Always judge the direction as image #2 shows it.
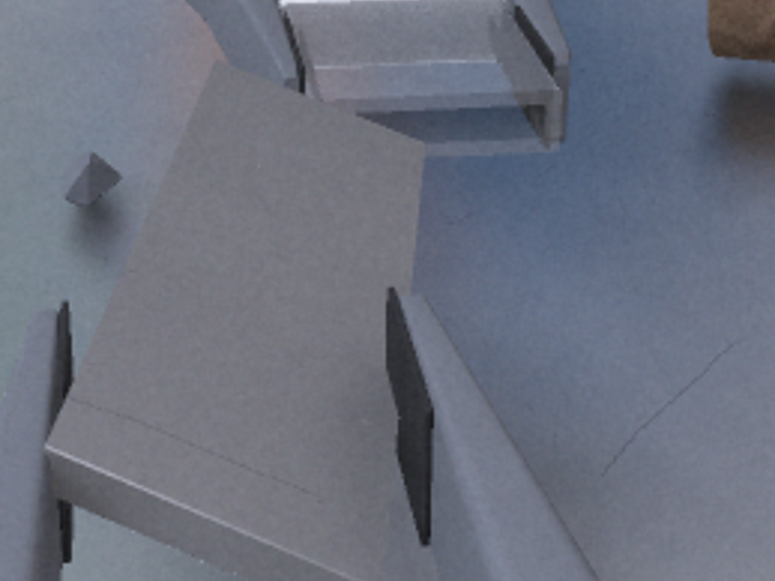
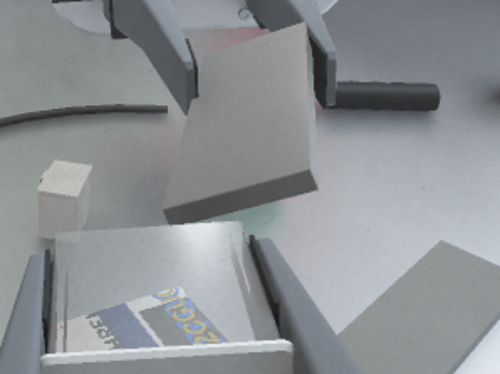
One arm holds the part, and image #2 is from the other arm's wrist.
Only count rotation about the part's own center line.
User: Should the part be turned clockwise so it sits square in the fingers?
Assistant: yes
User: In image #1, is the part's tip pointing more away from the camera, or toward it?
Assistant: away
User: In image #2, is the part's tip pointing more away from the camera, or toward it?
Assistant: toward
